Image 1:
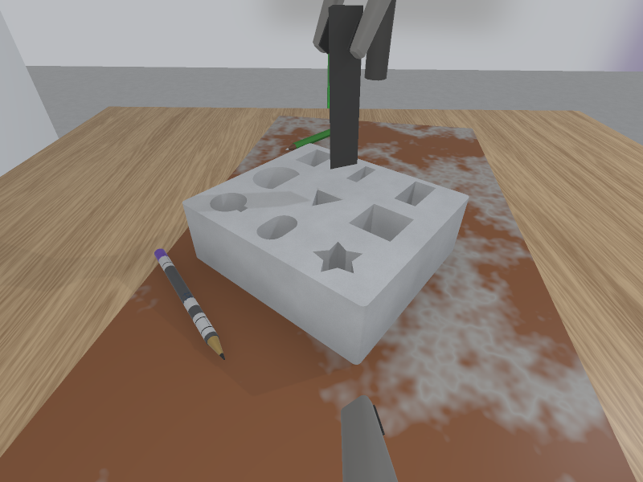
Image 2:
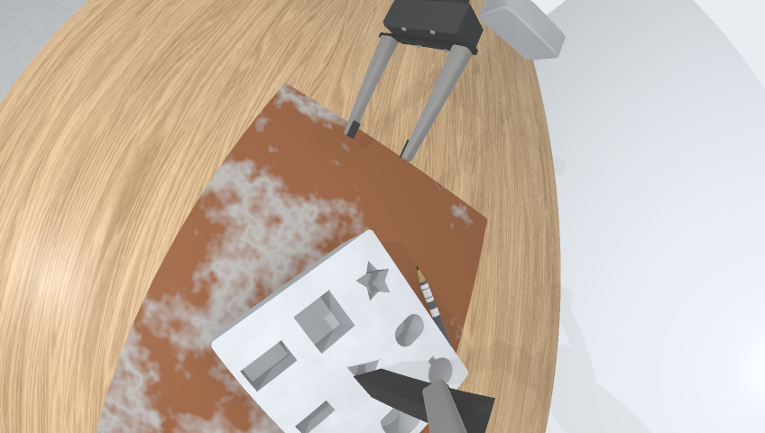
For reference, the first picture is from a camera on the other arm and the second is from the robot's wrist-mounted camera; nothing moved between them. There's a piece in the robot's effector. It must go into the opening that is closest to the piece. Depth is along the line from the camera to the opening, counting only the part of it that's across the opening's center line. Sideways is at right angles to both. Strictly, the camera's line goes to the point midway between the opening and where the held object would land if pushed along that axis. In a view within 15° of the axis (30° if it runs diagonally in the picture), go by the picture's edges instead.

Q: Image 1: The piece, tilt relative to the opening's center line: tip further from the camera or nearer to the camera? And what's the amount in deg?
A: 1° nearer
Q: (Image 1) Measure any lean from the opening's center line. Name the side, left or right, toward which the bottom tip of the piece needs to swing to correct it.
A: left
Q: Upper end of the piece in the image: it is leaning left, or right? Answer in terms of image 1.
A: left
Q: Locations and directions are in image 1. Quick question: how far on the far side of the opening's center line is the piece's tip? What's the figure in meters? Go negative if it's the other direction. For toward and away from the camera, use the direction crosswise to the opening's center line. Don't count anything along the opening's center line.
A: 0.002
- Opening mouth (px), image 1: [324, 197]
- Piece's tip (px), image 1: [340, 163]
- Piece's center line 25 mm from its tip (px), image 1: [340, 130]
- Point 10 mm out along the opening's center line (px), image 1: [324, 186]
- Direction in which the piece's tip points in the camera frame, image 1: [0.02, 0.80, 0.60]
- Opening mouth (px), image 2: [365, 373]
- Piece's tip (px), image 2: [368, 380]
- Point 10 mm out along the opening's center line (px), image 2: [371, 375]
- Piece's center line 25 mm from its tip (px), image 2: [388, 388]
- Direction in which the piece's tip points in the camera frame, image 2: [-0.50, 0.24, 0.83]
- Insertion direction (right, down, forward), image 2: [-0.48, 0.27, 0.84]
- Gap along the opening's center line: 0.029 m
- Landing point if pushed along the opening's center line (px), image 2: [351, 373]
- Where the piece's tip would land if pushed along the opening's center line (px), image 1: [338, 196]
